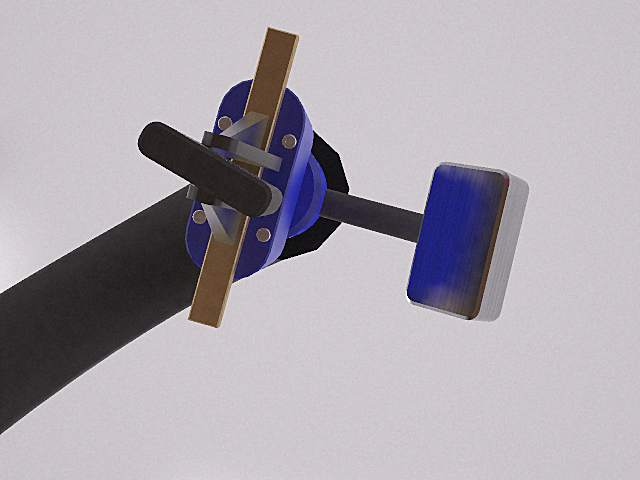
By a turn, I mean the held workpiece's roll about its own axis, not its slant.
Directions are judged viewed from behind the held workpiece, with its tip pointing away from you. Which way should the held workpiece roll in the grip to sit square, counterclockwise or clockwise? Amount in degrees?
15° clockwise
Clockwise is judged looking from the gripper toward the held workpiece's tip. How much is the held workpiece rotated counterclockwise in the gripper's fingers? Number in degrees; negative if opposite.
15
